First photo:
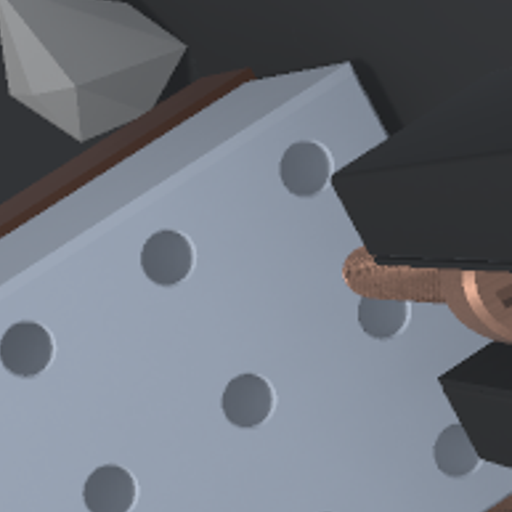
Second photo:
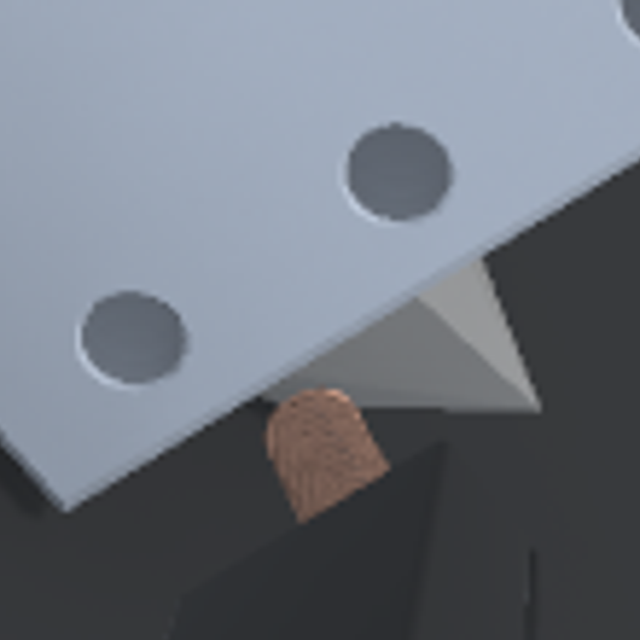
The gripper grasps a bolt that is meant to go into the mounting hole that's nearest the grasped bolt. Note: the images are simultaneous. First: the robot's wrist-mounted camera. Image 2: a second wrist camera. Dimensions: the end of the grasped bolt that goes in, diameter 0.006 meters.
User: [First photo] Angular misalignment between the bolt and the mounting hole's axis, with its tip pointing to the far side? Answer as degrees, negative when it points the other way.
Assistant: 19
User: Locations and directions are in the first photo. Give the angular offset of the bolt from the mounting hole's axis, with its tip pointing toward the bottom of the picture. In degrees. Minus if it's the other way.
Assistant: 1
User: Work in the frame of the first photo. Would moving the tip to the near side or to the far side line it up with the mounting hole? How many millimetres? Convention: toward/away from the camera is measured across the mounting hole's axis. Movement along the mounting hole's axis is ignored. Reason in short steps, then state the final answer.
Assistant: The first photo: tip at [371, 271], mounting hole at [168, 257]
The second photo: tip at [312, 428], mounting hole at [397, 176]
Let g be the gap along the axis, d the offset away from the first photo's camera, and s the offset downward in the first photo
s ≈ 0.2 mm
In the first photo it looks 20.0 mm out along the axis: 0.51 g + 0.86 d = 20.0
In the second photo it looks -2.8 mm across the axis (right is positive): -0.99 d - 0.15 s = -2.8
Solving: g = 34.5 mm, d = 2.8 mm
Answer: near side, 2.8 mm
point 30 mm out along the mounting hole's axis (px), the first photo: [318, 266]
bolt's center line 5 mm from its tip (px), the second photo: [333, 472]
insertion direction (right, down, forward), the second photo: [-0.03, -0.36, 0.93]
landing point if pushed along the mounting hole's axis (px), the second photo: [358, 173]
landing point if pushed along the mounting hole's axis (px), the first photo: [187, 260]
